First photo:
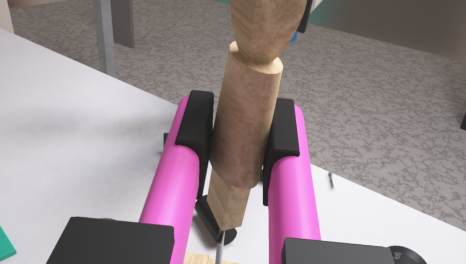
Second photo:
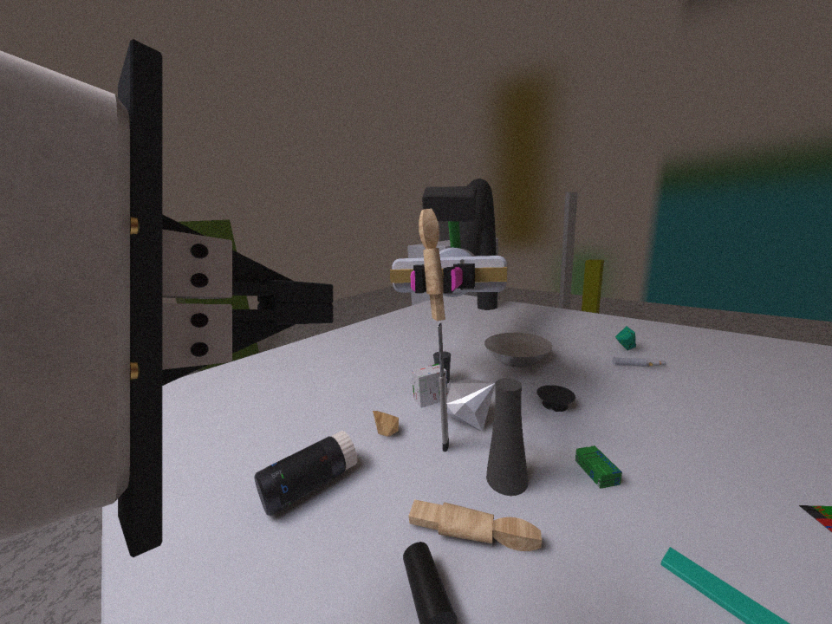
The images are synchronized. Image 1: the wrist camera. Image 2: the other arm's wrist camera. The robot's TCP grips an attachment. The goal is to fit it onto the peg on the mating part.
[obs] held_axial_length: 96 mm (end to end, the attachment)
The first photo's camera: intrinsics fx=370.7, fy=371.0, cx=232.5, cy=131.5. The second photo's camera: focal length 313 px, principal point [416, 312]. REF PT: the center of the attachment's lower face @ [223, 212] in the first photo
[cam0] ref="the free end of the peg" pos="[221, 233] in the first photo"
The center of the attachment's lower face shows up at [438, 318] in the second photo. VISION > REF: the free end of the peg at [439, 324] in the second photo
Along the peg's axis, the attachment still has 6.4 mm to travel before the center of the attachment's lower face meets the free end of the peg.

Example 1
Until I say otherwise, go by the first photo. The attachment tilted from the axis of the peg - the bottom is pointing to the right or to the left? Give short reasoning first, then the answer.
Bottom at [223, 212]
50 mm back along its center line: [247, 97]
If it were straight, that would be at [235, 89]
The difference has a component of 12.3 px to the right
At about 3.36 px/mm, that's 12.3 / 3.36 = 3.7 mm
Its upper end leans asin(3.7 / 50) = 4° that way, so its bottom points to the left
So: left
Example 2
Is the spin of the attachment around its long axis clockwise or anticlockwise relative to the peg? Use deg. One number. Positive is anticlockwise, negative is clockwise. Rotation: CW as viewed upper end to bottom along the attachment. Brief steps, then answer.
Across its bottom, its midline runs from [213, 215] to [233, 210]
Matched to the peg, that would run from [212, 210] to [234, 215]
So it's rolled about 32° anticlockwise
So: +32
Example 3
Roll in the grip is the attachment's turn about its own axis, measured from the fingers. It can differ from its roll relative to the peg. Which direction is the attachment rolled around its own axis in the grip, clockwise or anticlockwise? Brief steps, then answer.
Across its bottom, its midline runs from [213, 215] to [233, 210]
Square in the fingers, that would run from [212, 211] to [234, 214]
So it's rolled about 27° anticlockwise
So: anticlockwise
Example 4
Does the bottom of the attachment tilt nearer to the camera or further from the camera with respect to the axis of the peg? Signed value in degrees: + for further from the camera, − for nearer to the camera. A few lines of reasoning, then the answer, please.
If it were straight, the attachment would be seen about 47° from end-on
It's seen about 43° from end-on
Its upper end leans 47 - 43 = 4° nearer to the camera, so its bottom points further from the camera
So: +4
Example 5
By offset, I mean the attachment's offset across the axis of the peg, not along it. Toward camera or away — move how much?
4.1 mm toward the camera.
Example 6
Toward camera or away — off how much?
4.1 mm away from the camera.
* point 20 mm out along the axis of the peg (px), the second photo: [438, 303]
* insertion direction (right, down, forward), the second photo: [0.07, 0.96, 0.27]
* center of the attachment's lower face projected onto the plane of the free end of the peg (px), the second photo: [439, 325]
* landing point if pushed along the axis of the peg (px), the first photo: [222, 225]
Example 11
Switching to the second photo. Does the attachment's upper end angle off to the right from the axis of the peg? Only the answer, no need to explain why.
no
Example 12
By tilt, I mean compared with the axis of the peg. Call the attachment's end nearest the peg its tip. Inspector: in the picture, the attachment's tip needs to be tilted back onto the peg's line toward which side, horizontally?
Left
